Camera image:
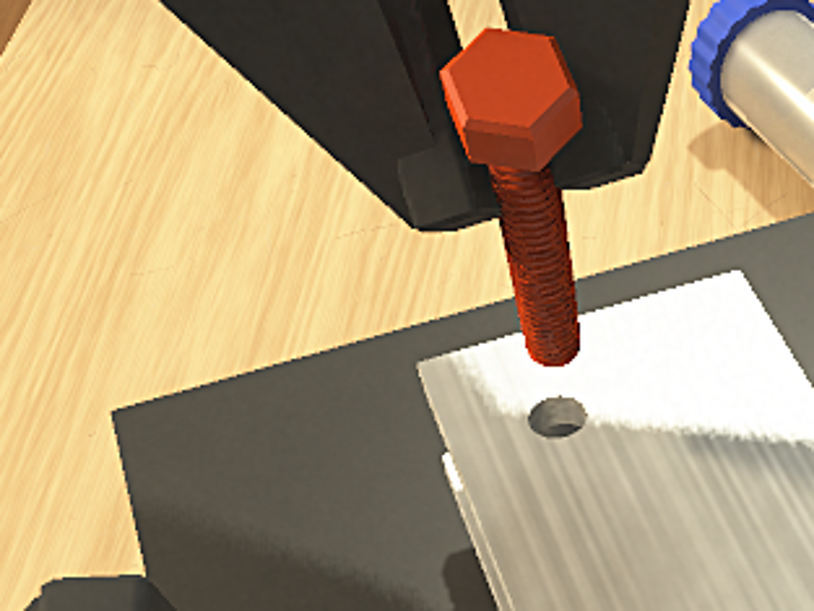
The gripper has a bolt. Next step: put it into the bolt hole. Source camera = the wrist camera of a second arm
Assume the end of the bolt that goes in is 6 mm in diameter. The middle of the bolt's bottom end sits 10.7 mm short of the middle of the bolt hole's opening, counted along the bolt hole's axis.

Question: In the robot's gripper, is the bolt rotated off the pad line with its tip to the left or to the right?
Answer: left
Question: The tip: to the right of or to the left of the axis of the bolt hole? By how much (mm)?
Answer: right, 0.9 mm
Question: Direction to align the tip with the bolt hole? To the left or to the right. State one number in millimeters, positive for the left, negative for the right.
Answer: 0.9
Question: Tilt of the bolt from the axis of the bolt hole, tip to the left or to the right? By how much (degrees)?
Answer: 0°
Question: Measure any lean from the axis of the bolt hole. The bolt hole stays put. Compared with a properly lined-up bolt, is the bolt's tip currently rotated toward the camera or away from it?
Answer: The tip is rotated 20° away from the camera.
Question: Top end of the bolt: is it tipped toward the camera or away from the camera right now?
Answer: toward
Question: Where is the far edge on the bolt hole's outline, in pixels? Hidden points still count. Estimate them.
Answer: x=554, y=396
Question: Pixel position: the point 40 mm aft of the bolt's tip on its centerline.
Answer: x=514, y=114
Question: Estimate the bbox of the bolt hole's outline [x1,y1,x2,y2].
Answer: [528, 395, 587, 438]
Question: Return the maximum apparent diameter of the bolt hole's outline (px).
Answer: 59 px
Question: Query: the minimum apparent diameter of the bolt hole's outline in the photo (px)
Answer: 42 px
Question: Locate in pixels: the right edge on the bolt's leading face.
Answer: x=581, y=339
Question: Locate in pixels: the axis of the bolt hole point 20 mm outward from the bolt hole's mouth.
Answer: x=532, y=275
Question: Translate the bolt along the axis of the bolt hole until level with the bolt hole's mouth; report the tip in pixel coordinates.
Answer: x=566, y=416
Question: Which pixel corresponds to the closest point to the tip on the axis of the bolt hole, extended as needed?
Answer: x=544, y=344
